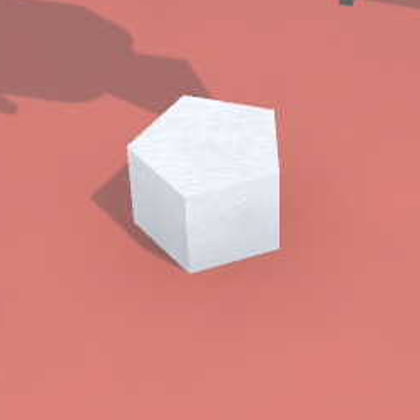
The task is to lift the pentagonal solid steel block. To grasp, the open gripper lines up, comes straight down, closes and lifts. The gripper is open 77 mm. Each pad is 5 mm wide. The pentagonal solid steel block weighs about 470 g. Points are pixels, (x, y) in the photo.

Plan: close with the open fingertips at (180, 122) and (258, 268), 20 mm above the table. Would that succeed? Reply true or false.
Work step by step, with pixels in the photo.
Way in: clear.
The fingers overlap it by 14 mm from their tips.
Width at the pads: 48 mm
Once gripped, the pads press on it head-on.
Weight: about 470 g
Center of mass: (211, 181), 3 mm horizontally from the middle of where it's gripped
The pads can hold that.
Answer: true
